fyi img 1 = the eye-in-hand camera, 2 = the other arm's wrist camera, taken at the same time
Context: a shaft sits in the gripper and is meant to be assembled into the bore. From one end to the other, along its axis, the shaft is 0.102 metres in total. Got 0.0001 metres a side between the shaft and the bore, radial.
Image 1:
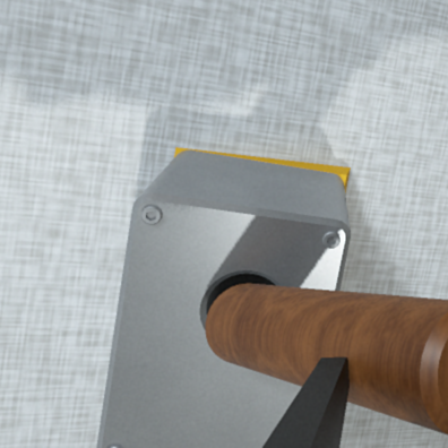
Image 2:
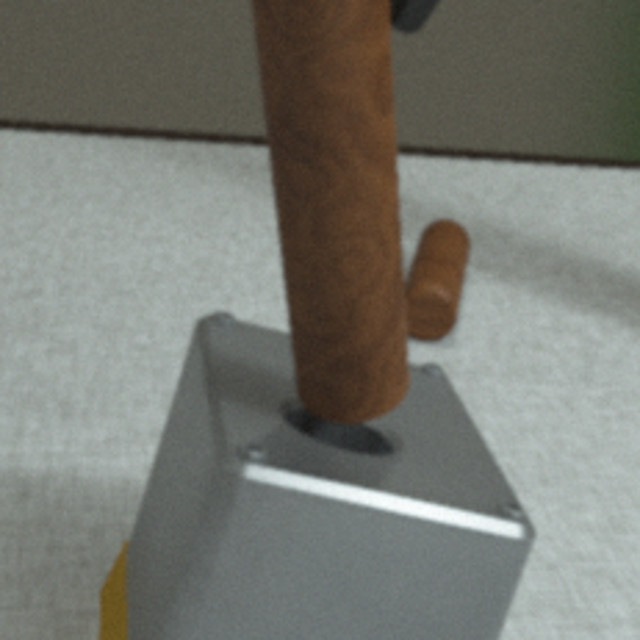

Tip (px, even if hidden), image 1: [242, 322]
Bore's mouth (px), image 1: [245, 310]
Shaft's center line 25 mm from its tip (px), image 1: [280, 330]
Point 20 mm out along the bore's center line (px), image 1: [237, 344]
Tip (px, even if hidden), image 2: [353, 389]
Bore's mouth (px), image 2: [341, 426]
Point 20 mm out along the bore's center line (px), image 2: [373, 328]
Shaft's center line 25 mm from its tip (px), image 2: [344, 289]
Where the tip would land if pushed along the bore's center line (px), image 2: [341, 426]
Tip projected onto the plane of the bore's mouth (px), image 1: [245, 310]
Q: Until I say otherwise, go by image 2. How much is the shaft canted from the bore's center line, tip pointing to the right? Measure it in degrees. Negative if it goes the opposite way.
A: 16
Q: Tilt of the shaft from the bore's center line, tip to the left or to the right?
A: Right
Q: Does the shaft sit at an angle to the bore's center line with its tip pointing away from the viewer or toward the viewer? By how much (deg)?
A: 29° away
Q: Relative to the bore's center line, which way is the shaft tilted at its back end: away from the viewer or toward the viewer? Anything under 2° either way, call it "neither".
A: Toward
